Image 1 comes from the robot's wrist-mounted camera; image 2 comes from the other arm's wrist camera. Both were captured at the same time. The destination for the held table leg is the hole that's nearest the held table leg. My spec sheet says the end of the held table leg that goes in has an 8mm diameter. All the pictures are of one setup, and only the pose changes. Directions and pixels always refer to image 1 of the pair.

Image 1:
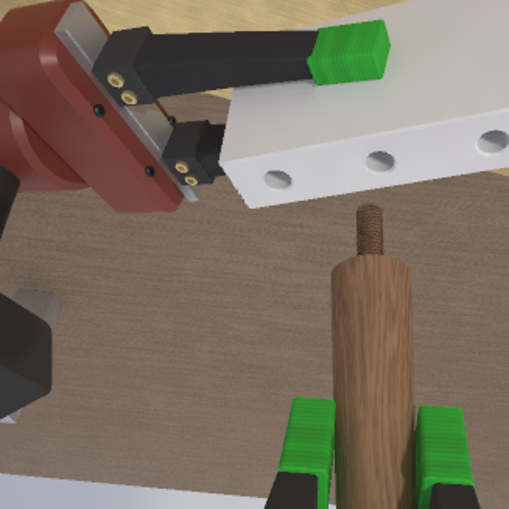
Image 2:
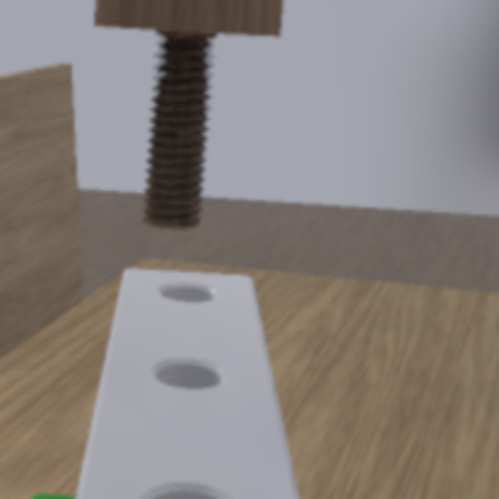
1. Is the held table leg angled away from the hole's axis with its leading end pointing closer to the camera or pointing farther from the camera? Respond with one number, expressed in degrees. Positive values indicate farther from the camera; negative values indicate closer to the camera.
0

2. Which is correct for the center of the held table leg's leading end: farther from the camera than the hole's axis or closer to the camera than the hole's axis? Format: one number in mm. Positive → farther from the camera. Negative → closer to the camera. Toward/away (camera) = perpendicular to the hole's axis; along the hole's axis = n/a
-3.3

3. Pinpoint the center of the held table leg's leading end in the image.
(369, 210)

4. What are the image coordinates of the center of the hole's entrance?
(379, 163)

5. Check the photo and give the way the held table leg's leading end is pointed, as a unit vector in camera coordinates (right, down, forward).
[0.00, -0.88, 0.48]

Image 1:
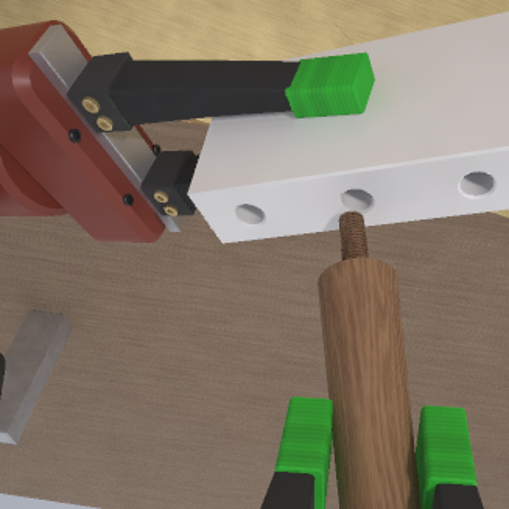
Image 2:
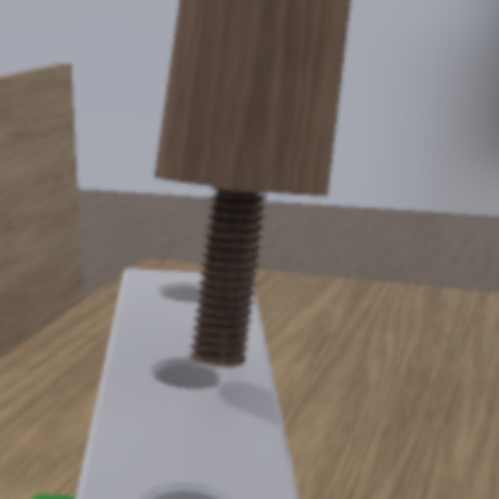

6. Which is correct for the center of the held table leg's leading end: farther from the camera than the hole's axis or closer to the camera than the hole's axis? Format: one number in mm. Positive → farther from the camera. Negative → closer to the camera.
4.3

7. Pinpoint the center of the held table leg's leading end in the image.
(351, 218)

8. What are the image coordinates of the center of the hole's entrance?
(356, 201)

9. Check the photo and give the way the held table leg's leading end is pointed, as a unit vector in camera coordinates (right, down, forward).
[-0.07, -0.85, 0.53]

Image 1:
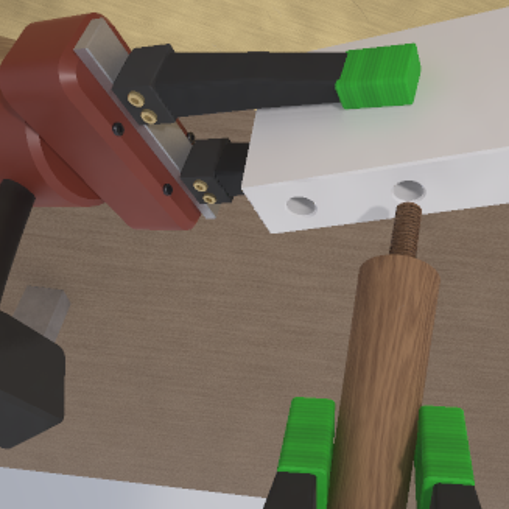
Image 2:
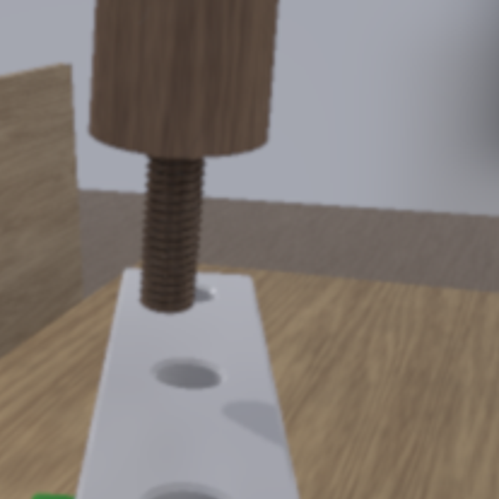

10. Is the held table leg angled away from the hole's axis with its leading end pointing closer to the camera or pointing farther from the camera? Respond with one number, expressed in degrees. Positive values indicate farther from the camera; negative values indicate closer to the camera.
-1

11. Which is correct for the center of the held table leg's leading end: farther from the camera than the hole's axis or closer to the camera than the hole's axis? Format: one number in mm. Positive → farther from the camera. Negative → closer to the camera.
-3.9

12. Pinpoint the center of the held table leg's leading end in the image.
(409, 209)

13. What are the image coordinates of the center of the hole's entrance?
(408, 192)

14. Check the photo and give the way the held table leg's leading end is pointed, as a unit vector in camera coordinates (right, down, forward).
[0.17, -0.88, 0.45]

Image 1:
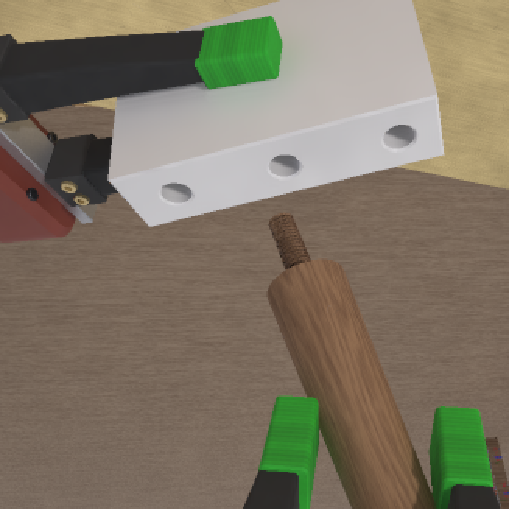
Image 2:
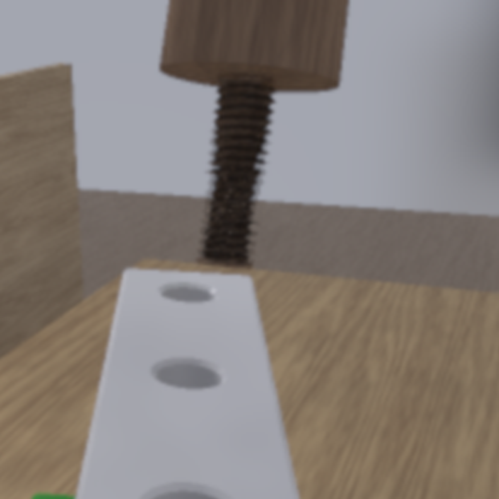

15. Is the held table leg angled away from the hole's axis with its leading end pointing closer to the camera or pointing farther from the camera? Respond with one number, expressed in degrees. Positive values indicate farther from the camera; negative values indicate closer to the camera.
1

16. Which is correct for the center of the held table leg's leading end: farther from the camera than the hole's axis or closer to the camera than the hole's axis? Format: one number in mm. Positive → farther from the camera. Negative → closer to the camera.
4.2

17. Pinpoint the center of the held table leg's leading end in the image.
(280, 221)

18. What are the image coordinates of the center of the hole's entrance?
(284, 167)

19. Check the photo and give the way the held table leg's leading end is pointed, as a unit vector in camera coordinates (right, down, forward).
[-0.34, -0.82, 0.45]

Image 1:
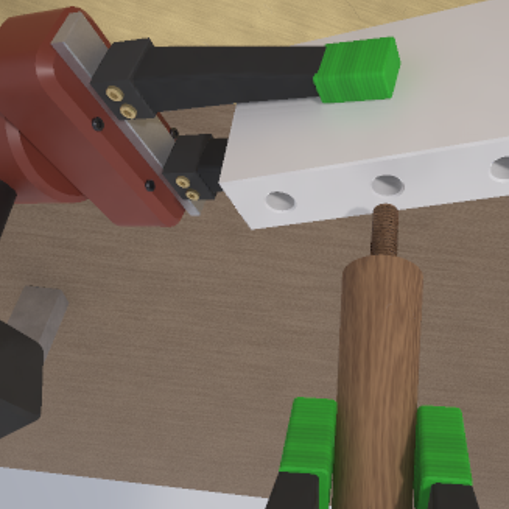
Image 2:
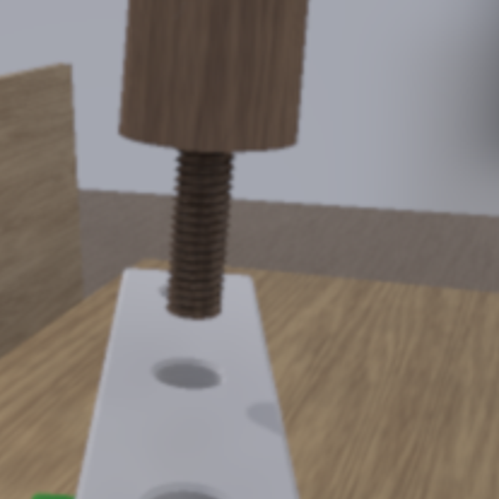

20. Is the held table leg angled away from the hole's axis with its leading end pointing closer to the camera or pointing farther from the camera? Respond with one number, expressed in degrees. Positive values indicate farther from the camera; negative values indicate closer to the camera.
0

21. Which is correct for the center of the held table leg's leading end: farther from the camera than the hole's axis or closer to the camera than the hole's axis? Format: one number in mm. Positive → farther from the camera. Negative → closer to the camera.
0.0

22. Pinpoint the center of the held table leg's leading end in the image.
(385, 211)

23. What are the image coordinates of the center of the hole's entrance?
(386, 187)

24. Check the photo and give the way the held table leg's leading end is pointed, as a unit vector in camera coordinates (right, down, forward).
[0.07, -0.88, 0.48]

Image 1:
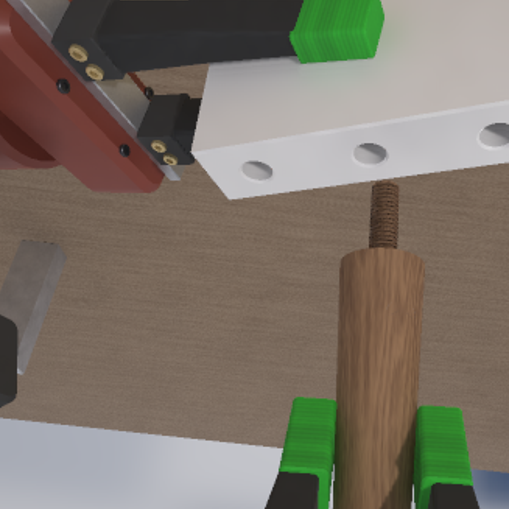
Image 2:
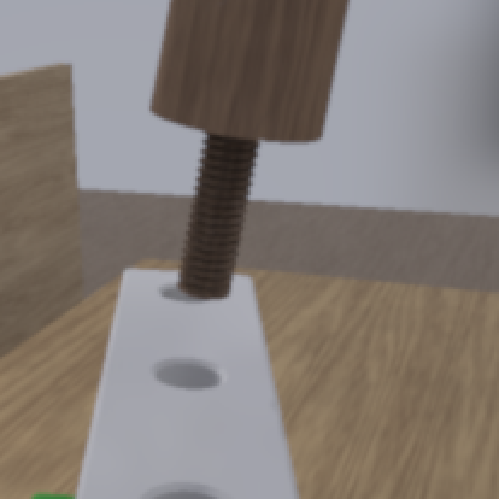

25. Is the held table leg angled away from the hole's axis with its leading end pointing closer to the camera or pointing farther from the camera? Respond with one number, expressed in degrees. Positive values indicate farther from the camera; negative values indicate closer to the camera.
-6

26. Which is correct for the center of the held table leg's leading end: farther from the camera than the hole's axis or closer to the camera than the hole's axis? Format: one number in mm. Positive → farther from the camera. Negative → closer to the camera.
-0.1

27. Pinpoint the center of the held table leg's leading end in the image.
(385, 187)

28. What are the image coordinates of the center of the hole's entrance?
(369, 155)

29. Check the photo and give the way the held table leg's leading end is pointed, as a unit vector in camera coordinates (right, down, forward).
[0.06, -0.95, 0.30]
